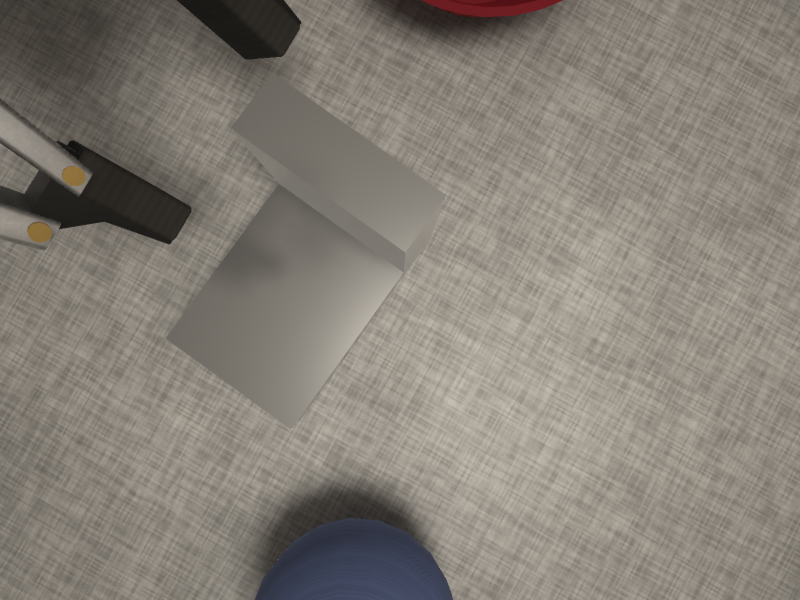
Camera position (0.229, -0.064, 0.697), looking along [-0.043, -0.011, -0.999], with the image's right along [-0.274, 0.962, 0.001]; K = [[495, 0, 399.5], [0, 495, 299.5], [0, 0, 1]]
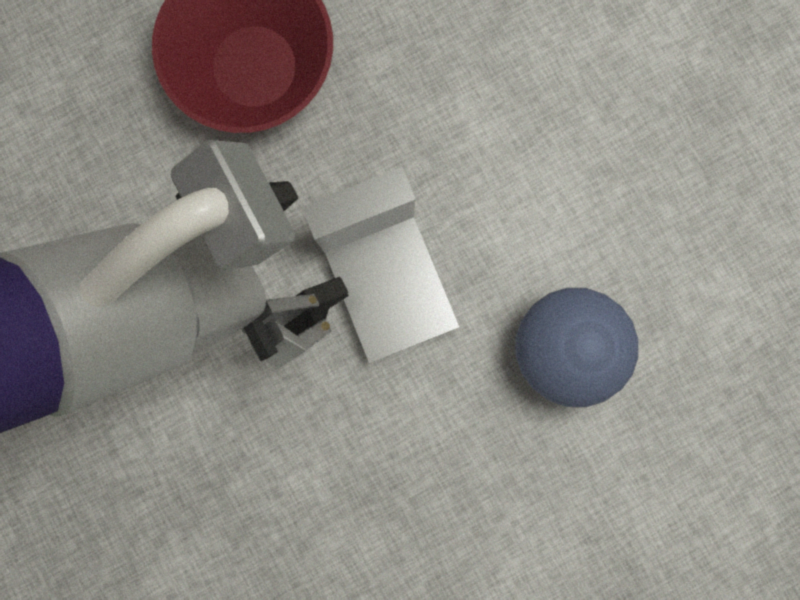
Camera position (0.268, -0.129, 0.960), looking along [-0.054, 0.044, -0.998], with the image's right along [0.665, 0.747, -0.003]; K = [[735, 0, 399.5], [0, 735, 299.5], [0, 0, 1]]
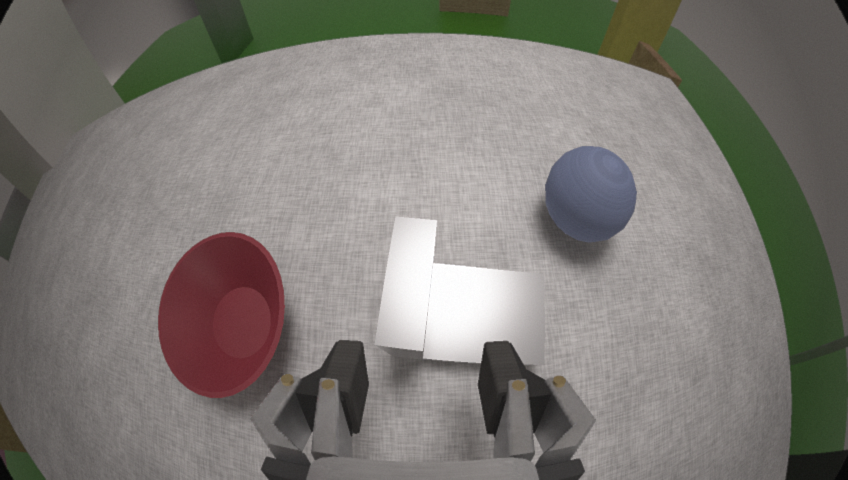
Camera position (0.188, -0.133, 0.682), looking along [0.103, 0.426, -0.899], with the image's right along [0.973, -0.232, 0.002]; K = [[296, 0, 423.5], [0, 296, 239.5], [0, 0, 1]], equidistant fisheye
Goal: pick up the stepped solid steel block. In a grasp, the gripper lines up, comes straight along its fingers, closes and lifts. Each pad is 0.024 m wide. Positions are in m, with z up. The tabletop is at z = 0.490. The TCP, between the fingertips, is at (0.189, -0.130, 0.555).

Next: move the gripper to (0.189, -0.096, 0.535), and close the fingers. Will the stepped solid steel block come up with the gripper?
Yes.

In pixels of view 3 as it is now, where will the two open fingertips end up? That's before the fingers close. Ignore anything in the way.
(361, 302) and (455, 303)

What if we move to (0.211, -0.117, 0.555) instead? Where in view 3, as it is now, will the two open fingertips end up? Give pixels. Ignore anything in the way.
(410, 326) and (518, 324)

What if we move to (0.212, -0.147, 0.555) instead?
(427, 391) and (538, 385)
